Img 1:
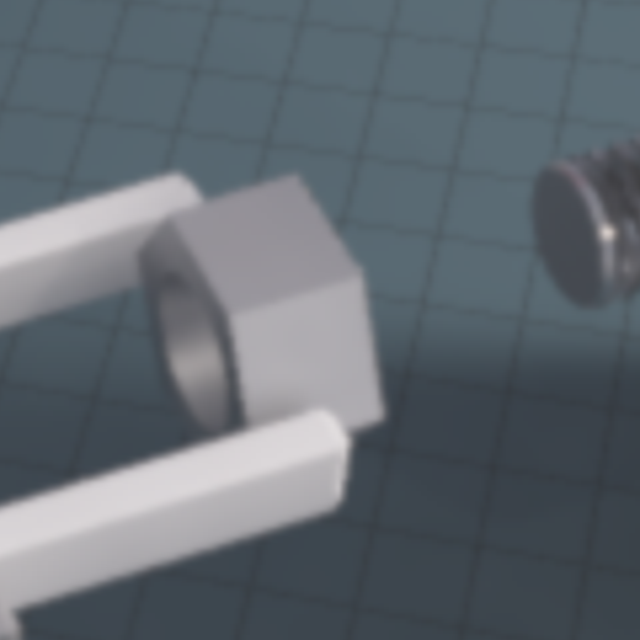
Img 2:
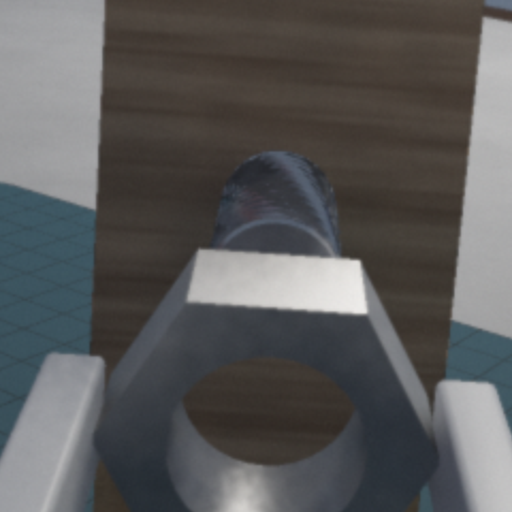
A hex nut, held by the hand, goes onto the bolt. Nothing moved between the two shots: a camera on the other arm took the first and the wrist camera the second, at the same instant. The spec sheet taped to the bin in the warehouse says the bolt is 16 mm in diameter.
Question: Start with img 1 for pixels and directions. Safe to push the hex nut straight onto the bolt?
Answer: Yes. It's lined up and straight, so push it straight on.
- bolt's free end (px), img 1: (566, 237)
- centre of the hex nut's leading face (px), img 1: (319, 313)
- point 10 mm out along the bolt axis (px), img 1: (475, 265)
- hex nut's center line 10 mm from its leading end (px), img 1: (226, 341)
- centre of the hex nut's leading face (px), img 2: (269, 383)
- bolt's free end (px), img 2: (274, 284)
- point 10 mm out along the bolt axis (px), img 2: (272, 316)
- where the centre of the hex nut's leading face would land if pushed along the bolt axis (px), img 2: (274, 284)
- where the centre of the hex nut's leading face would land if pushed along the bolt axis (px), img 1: (566, 237)
